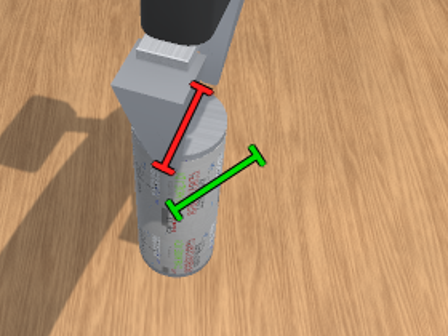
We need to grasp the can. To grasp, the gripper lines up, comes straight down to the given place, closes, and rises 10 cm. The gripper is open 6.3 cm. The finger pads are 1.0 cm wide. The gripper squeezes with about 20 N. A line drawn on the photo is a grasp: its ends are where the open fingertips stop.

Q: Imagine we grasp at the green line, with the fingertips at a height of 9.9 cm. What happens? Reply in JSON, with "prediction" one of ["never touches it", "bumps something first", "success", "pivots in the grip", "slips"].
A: {"prediction": "slips"}
